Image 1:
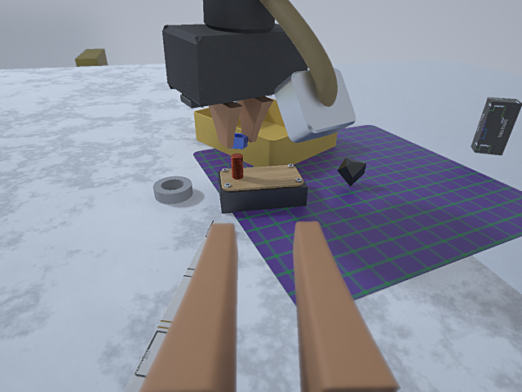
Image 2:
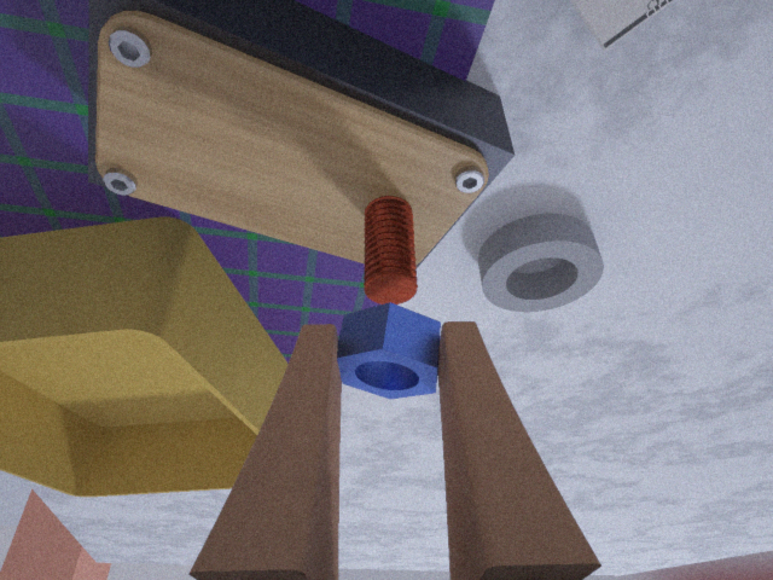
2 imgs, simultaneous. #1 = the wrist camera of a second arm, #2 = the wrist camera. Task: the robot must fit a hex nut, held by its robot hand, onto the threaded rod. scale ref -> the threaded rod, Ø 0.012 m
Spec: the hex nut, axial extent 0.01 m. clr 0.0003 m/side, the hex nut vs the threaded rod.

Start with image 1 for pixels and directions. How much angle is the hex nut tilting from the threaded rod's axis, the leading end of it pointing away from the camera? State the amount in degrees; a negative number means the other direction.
-5
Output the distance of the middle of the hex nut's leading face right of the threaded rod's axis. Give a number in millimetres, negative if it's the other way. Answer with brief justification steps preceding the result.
Leading end at (235,145), threaded rod at (237,155)
Gap along the axis ≈ 9.6 mm
Pushed straight on, it lands at (236,155)
Its miss has a component of 0.8 px left
Scale that way ≈ 1.03 px/mm
Offset = 0.8 / 1.03 = 0.8 mm
Final answer: -0.8
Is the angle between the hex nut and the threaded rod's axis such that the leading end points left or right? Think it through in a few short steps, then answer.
Leading end at (235,145)
10 mm back along its center line: (236,135)
If it were straight, that would be at (235,136)
The difference has a component of 1.3 px right
At about 1.06 px/mm, that's 1.3 / 1.06 = 1.2 mm
Its back end leans asin(1.2 / 10) = 7° that way, so its leading end points left
Final answer: left
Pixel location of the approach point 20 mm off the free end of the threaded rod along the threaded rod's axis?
(236,135)
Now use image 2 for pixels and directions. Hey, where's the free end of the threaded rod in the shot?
(390,291)
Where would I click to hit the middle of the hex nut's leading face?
(393,331)
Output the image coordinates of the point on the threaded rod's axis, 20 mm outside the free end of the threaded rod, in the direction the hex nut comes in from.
(392,375)
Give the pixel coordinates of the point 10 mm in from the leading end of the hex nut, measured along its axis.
(387,375)
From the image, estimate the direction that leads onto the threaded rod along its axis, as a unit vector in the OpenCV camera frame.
[-0.02, -0.81, 0.58]
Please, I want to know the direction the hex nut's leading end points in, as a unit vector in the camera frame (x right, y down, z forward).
[0.13, -0.81, 0.57]
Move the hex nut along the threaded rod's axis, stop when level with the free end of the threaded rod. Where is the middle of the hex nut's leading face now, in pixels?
(392,293)
